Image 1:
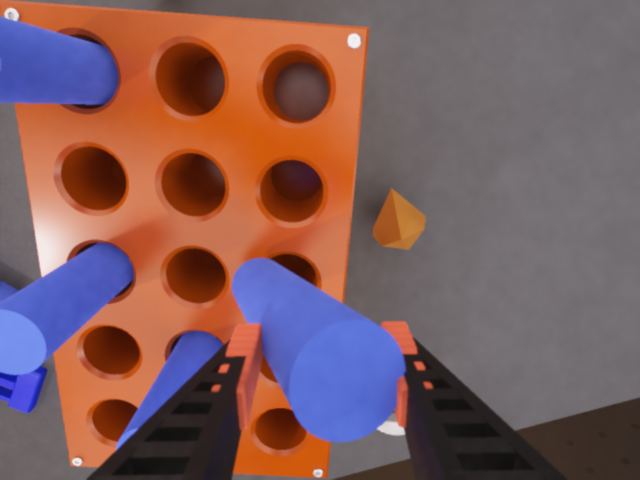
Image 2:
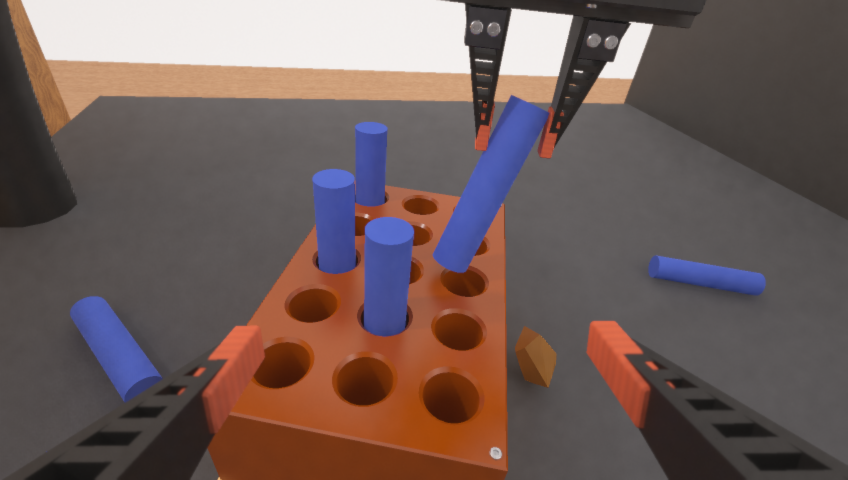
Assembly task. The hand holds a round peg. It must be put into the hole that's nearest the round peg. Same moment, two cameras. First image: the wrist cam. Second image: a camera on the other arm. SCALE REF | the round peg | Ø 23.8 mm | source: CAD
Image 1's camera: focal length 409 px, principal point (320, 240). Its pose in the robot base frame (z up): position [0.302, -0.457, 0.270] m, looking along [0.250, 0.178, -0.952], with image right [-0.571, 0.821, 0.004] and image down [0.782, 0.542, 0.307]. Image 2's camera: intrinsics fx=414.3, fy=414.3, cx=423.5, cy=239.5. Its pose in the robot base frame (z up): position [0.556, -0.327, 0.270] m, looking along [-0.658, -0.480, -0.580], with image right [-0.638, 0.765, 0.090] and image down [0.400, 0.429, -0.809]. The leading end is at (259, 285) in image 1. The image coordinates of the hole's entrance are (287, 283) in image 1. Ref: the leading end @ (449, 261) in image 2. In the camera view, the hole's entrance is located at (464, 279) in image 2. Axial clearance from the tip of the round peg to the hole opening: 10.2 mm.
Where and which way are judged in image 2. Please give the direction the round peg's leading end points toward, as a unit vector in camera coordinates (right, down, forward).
[-0.40, 0.84, 0.36]
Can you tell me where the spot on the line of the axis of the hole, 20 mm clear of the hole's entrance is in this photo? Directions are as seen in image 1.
(283, 303)
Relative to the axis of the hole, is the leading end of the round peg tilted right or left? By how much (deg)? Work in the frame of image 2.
Left, 16°
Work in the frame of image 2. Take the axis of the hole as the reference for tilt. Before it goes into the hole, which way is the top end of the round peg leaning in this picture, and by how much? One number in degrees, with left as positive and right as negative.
-16°
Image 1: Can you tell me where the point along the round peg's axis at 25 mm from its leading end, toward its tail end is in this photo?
(270, 296)
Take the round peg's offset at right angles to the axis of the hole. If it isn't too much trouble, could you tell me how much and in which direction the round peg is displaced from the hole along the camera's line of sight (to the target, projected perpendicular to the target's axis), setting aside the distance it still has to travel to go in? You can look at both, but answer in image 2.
2.9 mm away from the camera
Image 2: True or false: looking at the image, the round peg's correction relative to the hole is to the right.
True
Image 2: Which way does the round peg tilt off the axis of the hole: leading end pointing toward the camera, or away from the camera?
Toward
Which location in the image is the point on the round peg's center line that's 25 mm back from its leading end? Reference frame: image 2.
(466, 228)
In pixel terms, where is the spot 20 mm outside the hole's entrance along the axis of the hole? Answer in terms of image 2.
(469, 255)
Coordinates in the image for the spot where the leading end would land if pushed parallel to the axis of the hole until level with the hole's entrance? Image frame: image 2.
(447, 273)
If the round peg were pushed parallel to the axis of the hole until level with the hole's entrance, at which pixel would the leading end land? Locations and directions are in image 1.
(262, 275)
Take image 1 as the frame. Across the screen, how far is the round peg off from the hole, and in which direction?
11.8 mm to the left
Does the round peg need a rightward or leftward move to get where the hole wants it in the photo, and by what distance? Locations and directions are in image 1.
Rightward, 11.8 mm
